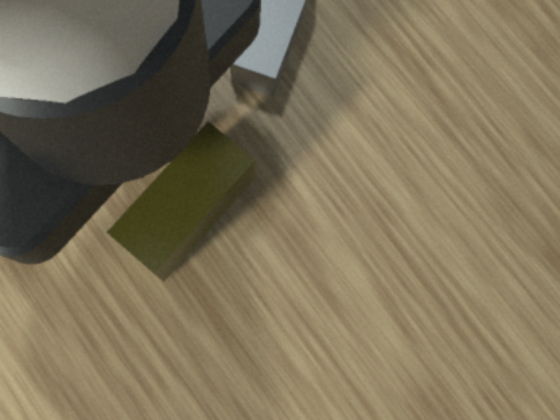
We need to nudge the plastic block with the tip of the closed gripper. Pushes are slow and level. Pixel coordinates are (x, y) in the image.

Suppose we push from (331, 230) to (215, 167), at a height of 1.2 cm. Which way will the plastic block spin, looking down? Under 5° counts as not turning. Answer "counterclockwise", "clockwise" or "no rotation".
counterclockwise

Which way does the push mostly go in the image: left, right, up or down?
left
